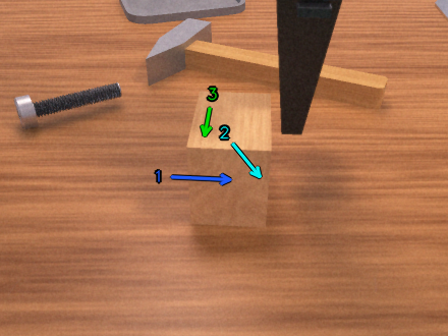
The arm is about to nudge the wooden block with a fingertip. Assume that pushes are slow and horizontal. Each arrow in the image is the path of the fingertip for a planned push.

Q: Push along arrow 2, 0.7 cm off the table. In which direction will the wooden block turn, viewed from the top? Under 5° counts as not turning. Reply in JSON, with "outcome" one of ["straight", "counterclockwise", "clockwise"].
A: {"outcome": "clockwise"}
